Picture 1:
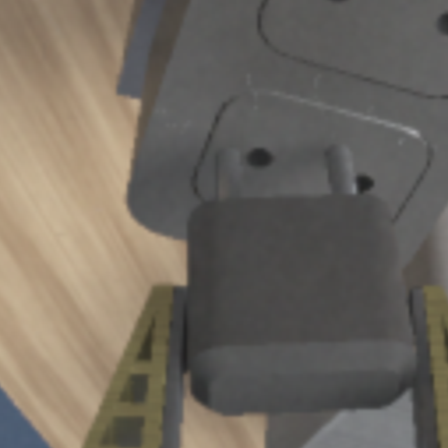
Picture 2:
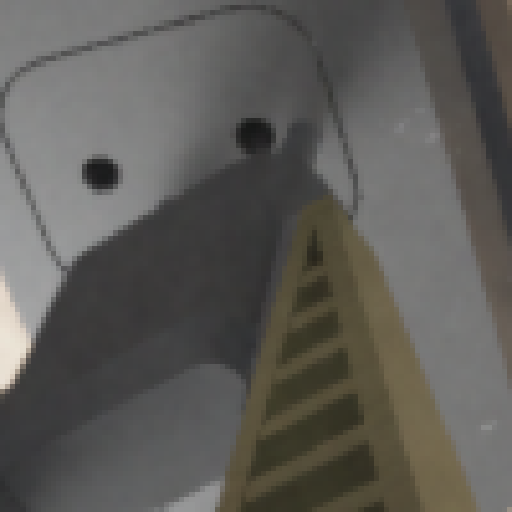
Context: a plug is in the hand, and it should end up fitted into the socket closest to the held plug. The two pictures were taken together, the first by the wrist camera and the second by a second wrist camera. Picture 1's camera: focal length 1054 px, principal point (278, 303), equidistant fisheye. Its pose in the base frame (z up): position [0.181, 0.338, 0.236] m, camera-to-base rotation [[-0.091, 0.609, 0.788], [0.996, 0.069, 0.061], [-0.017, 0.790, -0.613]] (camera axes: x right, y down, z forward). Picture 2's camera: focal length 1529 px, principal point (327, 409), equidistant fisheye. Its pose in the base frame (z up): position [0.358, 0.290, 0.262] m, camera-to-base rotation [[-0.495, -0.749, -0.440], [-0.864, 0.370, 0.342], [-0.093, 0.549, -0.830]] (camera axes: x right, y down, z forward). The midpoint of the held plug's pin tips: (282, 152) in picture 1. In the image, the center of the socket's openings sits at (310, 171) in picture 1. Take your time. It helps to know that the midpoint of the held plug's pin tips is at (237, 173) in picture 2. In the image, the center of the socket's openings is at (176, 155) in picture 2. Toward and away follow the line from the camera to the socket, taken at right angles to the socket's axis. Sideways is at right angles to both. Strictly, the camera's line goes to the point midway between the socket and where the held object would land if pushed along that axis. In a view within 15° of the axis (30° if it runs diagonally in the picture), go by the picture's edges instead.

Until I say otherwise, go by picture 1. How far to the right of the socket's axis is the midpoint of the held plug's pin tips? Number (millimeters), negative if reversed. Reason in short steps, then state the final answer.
Tip at (282, 152), socket at (310, 171)
Gap along the axis ≈ 1.0 mm
Pushed straight in, it lands at (282, 148)
Its miss has a component of 28.0 px to the left
Scale that way ≈ 5.72 px/mm
Offset = 28.0 / 5.72 = 4.9 mm
So: -4.9
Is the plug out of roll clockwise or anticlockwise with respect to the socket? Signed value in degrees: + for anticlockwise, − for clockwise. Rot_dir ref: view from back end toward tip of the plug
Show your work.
Across its tip, its midline runs from (215, 155) to (349, 150)
Matched to the socket, that would run from (217, 139) to (344, 166)
So it's rolled about 18° anticlockwise
So: +18
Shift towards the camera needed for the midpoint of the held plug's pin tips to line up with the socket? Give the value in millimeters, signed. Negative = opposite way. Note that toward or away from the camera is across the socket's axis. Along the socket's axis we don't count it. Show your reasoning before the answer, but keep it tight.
Picture 1: tip at (282, 152), socket at (310, 171)
Picture 2: tip at (237, 173), socket at (176, 155)
Let g be the gap along the axis, d the offset away from picture 1's camera, and s the offset to the right in picture 1
s ≈ -4.9 mm
In picture 1 it looks -3.2 mm out along the axis: 0.71 g + 0.71 d + 0.01 s = -3.2
In picture 2 it looks -0.9 mm out along the axis: 0.44 g - 0.45 d + 0.77 s = -0.9
Solving: g = 1.0 mm, d = -5.4 mm
So: -5.4
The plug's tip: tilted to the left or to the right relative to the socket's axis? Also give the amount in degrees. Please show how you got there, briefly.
Tip at (282, 152)
50 mm back along its center line: (304, 390)
If it were straight, that would be at (277, 398)
The difference has a component of 26.8 px to the right
At about 7.06 px/mm, that's 26.8 / 7.06 = 3.8 mm
Its back end leans asin(3.8 / 50) = 4° that way, so its tip points to the left
So: 4° left
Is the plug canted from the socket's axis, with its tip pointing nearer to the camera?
No
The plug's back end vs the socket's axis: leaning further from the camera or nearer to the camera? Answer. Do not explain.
Nearer
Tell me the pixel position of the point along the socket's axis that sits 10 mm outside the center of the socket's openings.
(310, 212)
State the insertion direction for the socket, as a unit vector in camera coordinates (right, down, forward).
[0.02, -0.79, 0.61]
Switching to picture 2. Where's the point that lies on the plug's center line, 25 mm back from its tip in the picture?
(192, 294)
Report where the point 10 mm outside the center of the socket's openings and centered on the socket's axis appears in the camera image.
(160, 192)
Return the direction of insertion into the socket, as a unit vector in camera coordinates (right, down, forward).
[0.09, -0.55, 0.83]
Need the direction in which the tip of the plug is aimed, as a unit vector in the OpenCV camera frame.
[0.13, -0.61, 0.78]
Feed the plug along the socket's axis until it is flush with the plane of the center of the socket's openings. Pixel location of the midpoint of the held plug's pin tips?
(239, 170)
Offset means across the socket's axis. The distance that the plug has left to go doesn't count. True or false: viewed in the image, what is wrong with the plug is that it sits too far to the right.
True
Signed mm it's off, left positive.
-7.3 mm
